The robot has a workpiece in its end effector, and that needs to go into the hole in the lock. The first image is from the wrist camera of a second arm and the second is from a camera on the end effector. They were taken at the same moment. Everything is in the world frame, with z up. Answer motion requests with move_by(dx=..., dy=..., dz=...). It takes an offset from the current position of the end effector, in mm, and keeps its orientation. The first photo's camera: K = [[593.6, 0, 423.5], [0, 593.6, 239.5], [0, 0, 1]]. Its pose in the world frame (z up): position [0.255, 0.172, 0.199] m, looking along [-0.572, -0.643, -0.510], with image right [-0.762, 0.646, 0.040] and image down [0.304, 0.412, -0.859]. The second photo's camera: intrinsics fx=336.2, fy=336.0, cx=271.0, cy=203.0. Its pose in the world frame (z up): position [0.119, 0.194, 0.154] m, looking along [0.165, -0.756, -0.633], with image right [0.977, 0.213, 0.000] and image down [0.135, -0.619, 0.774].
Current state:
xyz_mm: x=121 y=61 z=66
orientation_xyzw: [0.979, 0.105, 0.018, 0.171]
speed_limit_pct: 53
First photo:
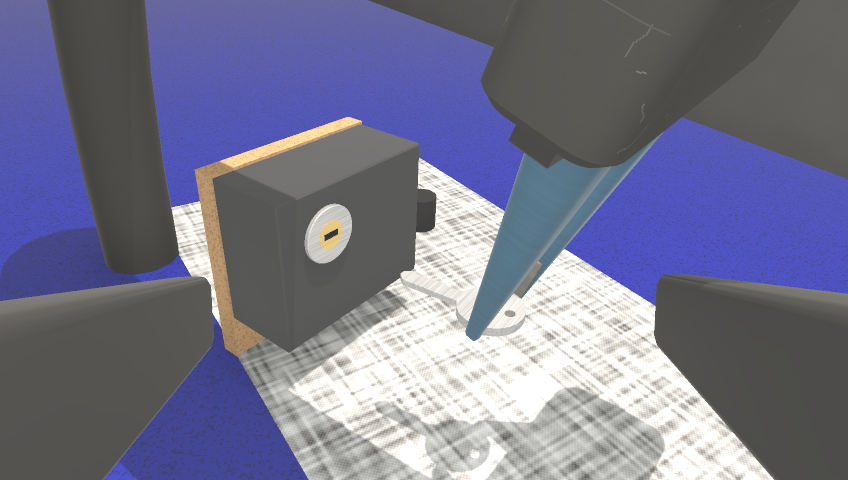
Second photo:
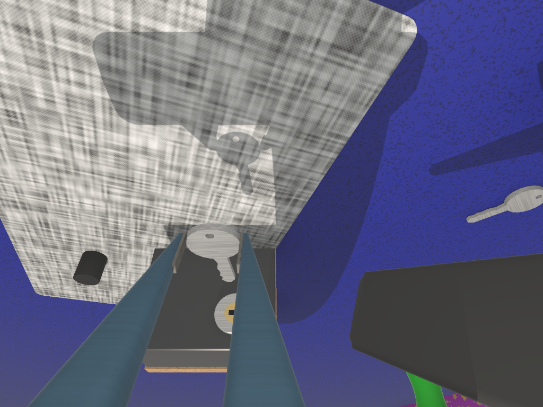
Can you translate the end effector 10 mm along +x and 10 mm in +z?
move_by(dx=10, dy=0, dz=10)
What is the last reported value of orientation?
[0.979, 0.105, 0.018, 0.171]
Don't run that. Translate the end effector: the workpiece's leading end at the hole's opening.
move_by(dx=8, dy=-38, dz=3)
